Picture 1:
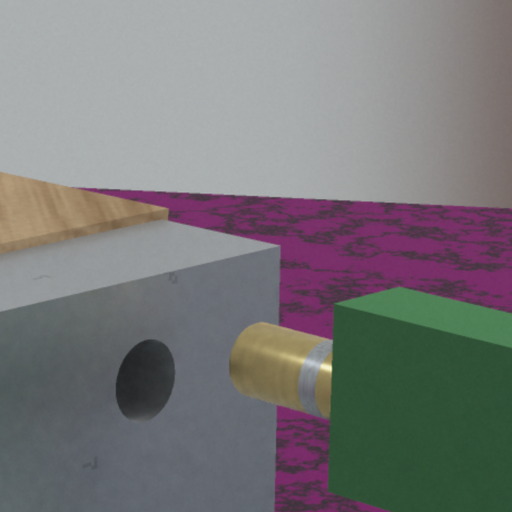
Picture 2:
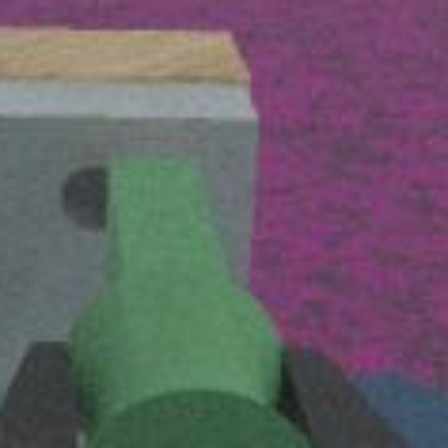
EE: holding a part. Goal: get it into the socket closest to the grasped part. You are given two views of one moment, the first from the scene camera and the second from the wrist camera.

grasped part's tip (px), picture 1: [253, 358]
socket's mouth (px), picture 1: [145, 380]
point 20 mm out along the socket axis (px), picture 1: [322, 430]
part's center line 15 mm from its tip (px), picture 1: [390, 396]
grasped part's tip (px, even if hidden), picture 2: [141, 198]
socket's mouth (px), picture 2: [93, 198]
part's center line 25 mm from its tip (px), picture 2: [156, 285]
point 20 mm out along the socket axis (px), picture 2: [101, 261]
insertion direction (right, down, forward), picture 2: [0.04, -0.31, 0.95]
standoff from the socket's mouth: 8.4 mm
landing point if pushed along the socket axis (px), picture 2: [136, 174]
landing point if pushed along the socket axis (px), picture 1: [181, 339]
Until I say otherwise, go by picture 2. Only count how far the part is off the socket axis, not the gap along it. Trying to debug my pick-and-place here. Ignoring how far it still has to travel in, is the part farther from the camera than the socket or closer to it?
Closer
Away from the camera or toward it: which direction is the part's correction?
Away from the camera.
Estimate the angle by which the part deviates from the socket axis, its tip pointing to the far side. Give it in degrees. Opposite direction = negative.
-0.2
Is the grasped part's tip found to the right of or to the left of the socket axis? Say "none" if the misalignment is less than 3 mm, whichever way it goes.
right
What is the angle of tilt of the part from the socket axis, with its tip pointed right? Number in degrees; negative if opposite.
+0.6
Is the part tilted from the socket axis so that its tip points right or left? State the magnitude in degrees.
right, 0.6°
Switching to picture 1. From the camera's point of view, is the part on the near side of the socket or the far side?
The far side.
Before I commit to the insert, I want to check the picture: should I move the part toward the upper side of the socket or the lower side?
Move it toward the lower side in the picture.
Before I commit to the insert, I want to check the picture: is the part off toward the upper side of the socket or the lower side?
It's off toward the upper side in the picture.
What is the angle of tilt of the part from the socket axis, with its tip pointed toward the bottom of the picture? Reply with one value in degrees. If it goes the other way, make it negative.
-0.5
